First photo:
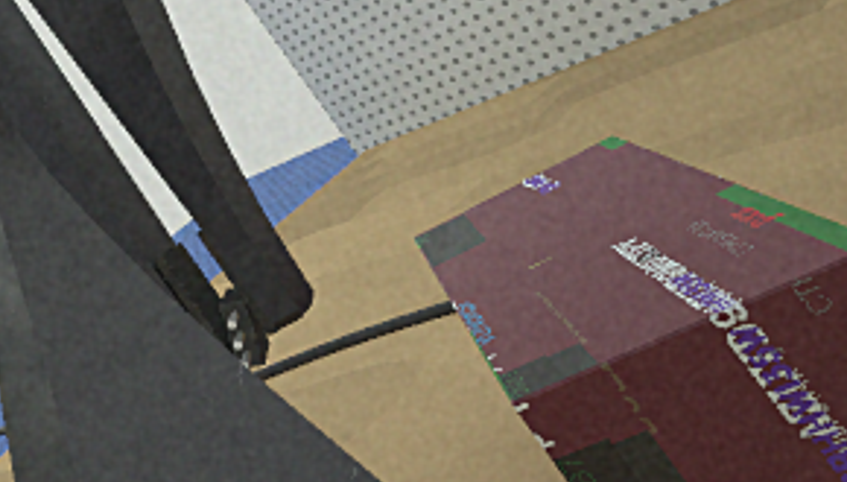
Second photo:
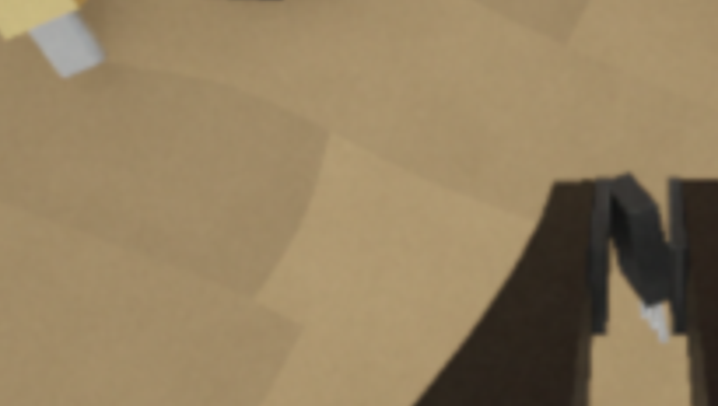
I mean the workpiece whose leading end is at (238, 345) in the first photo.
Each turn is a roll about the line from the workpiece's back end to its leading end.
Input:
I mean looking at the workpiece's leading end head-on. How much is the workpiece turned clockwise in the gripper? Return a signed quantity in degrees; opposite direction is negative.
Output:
+20
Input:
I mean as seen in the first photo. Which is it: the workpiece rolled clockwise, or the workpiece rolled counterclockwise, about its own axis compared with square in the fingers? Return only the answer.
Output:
Clockwise
